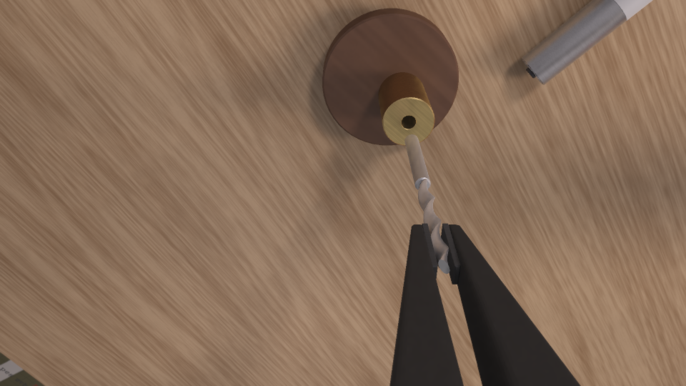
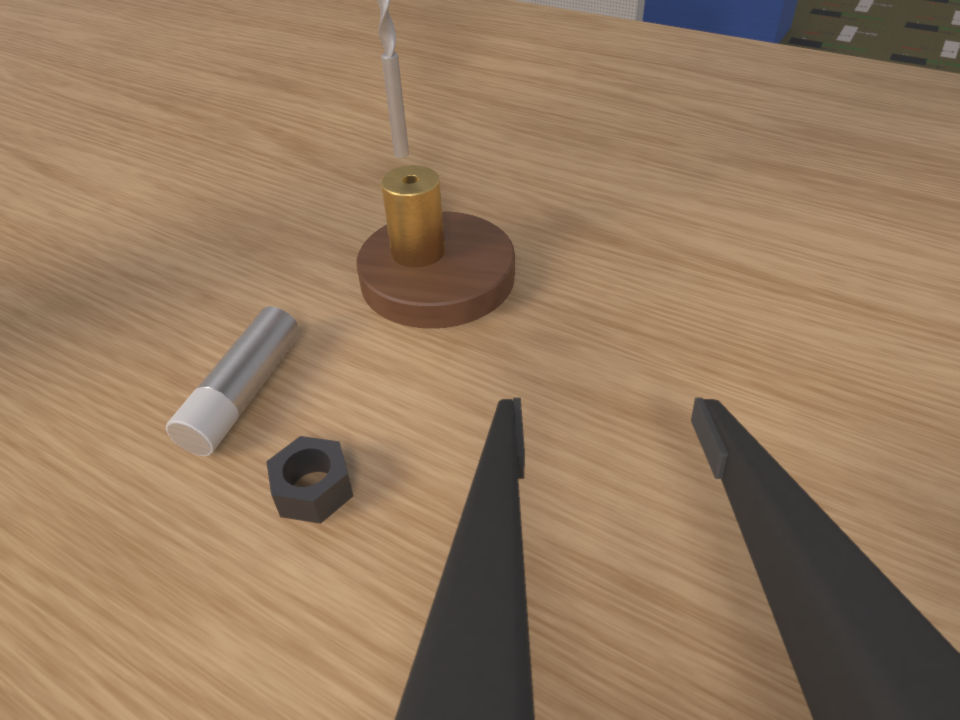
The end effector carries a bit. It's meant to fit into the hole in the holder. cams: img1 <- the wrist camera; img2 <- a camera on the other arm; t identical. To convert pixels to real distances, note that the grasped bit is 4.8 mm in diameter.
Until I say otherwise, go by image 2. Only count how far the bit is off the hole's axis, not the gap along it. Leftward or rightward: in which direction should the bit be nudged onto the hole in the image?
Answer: Rightward

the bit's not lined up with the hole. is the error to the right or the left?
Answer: to the left

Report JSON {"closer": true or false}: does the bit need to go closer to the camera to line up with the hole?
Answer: {"closer": true}

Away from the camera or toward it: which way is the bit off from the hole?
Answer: away
